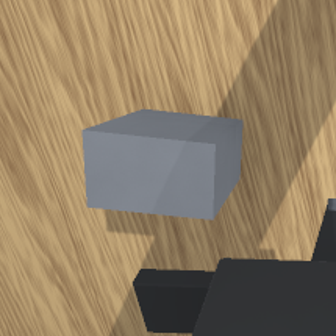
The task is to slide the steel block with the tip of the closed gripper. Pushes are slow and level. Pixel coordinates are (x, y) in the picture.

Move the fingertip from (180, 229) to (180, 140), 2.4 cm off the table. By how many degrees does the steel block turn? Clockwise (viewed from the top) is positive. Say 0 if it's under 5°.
0
